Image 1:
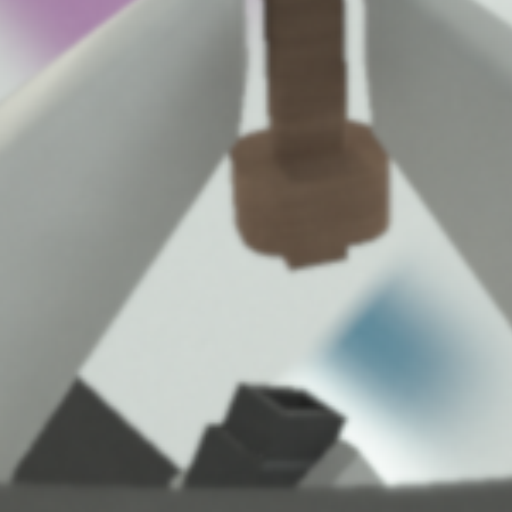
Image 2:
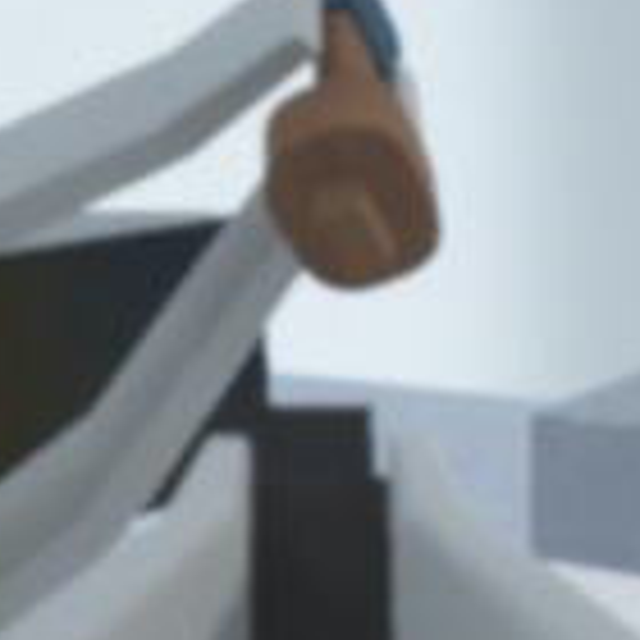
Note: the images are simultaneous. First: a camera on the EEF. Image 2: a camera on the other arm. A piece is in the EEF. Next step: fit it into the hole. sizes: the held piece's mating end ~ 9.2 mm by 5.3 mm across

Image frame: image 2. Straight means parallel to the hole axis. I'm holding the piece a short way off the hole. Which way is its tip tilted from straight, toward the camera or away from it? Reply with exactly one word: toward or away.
toward
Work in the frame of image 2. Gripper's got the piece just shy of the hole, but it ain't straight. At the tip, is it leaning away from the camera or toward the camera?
Toward
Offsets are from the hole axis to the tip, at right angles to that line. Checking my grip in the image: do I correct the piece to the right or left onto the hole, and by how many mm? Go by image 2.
Left, 4 mm
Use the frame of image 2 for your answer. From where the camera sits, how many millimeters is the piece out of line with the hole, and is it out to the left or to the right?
4 mm, to the right
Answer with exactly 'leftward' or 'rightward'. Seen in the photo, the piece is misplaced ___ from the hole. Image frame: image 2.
rightward
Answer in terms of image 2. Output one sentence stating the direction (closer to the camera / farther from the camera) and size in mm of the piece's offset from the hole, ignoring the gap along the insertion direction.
The piece is 4 mm farther from the camera.
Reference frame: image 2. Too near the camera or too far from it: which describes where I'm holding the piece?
Too far from it.
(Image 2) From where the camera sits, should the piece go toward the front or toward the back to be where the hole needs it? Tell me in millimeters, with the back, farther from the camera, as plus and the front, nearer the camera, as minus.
-4 mm
